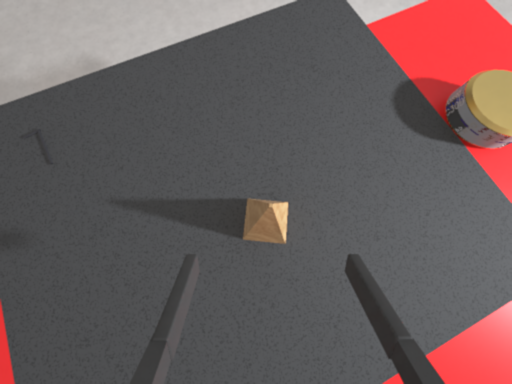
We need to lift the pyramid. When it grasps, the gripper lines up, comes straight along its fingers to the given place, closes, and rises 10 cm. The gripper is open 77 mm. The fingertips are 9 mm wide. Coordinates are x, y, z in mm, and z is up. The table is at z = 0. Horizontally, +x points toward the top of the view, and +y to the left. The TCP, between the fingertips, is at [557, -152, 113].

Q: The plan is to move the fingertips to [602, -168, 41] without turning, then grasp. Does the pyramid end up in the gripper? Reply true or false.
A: true

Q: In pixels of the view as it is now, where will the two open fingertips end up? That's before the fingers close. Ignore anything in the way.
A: [240, 208] and [327, 208]

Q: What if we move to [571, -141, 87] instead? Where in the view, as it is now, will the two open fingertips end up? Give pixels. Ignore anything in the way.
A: [192, 239] and [310, 239]

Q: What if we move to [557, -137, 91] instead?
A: [182, 262] and [308, 262]

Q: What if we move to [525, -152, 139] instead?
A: [177, 354] and [380, 353]

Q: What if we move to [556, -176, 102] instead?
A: [246, 266] and [380, 265]
